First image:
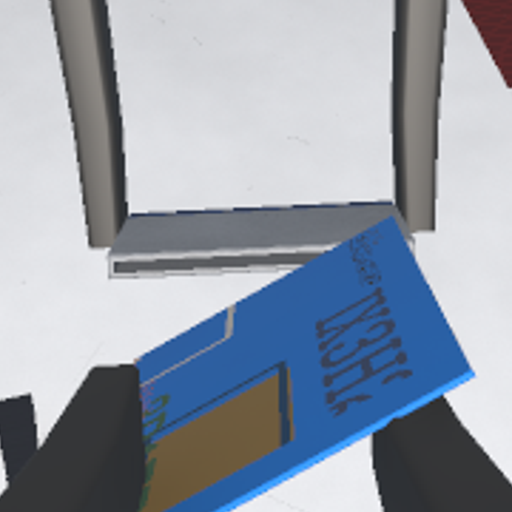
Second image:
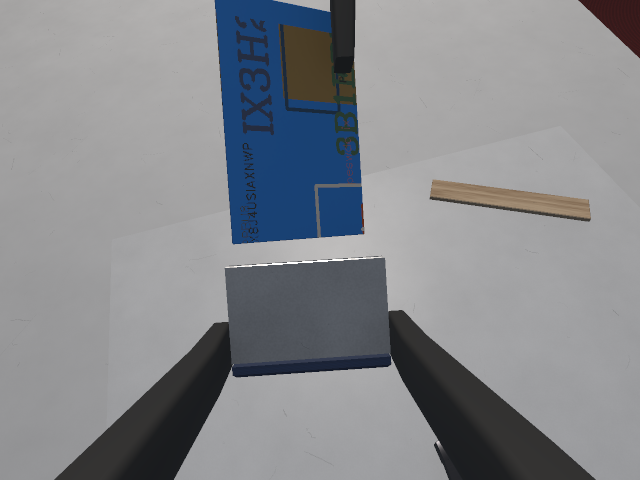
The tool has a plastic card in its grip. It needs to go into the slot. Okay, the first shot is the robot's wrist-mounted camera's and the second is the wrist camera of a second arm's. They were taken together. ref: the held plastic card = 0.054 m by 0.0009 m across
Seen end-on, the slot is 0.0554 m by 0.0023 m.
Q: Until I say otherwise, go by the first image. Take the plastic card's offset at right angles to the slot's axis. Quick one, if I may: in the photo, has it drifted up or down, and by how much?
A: Down, 3.6 mm

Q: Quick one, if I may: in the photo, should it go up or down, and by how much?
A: Up, 3.6 mm

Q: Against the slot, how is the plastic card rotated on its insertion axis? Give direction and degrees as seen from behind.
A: Anticlockwise 27°

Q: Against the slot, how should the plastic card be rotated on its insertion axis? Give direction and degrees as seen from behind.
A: Clockwise 27°

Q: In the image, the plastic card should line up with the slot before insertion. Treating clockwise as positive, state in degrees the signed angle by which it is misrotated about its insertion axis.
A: -27°

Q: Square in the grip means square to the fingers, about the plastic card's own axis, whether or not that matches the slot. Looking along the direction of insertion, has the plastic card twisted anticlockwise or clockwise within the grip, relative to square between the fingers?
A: anticlockwise

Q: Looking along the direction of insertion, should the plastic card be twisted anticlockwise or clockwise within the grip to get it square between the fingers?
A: clockwise

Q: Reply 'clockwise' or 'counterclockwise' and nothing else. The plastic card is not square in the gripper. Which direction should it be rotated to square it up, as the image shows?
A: clockwise
